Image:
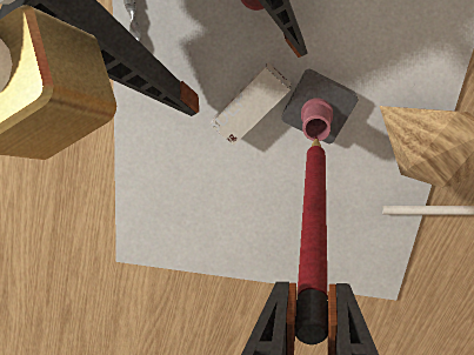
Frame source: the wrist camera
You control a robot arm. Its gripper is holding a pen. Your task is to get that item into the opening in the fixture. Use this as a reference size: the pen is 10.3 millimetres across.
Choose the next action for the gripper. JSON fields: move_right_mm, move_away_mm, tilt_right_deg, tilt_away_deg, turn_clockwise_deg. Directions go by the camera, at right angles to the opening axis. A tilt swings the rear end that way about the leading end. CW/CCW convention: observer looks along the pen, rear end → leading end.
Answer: {"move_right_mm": 0.0, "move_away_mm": -0.1, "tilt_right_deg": 0, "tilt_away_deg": 0, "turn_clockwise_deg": 0}

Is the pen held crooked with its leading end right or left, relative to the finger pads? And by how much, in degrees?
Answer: 0°

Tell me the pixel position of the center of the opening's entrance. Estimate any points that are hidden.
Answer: [316, 128]

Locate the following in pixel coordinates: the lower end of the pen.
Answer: [316, 137]

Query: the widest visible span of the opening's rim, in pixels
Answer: 22

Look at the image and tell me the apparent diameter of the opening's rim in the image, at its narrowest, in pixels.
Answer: 21

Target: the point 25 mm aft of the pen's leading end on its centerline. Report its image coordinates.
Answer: [315, 156]

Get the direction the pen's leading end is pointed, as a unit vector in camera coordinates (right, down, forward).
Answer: [0.01, -0.40, 0.92]

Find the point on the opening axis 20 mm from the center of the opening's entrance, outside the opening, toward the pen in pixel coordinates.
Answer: [316, 142]

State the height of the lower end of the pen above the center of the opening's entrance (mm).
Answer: 12.0

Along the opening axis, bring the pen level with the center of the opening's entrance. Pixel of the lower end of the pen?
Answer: [316, 129]

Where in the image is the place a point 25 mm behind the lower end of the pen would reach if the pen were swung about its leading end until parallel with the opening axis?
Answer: [315, 156]

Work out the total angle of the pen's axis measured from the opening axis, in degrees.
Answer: 0
